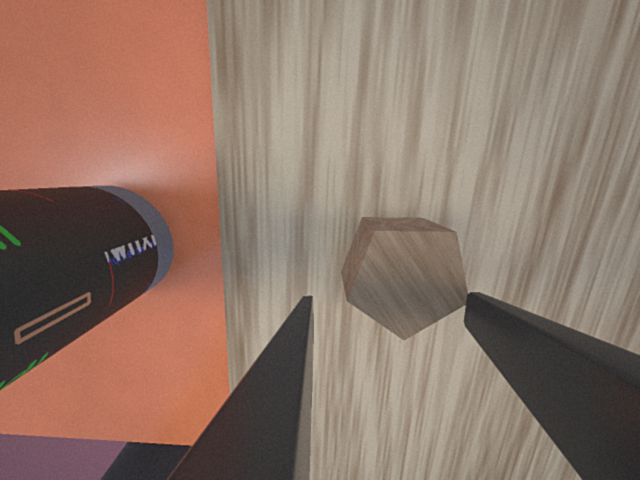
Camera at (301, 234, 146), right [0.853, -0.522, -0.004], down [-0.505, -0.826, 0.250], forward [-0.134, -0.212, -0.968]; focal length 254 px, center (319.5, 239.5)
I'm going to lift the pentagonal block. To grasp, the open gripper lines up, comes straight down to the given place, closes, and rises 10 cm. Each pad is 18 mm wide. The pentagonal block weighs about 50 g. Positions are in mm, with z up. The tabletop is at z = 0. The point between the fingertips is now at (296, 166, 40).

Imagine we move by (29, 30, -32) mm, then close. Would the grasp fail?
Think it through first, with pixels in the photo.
Open fingertips: (331, 213) and (460, 209)
Their height above the table: 8 mm
Way in: clear.
The fingers overlap it by 29 mm from their tips.
Width at the pads: 40 mm
Once gripped, the pads press on it about 20° from head-on.
Weight: about 50 g
Center of mass: (398, 268), 24 mm horizontally from the middle of where it's gripped
The pads can hold that.
Answer: No.

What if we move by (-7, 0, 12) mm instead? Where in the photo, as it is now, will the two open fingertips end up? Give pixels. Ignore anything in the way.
(298, 333) and (465, 330)

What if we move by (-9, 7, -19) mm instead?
(293, 290) and (424, 287)

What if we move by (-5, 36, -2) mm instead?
(260, 252) and (418, 248)
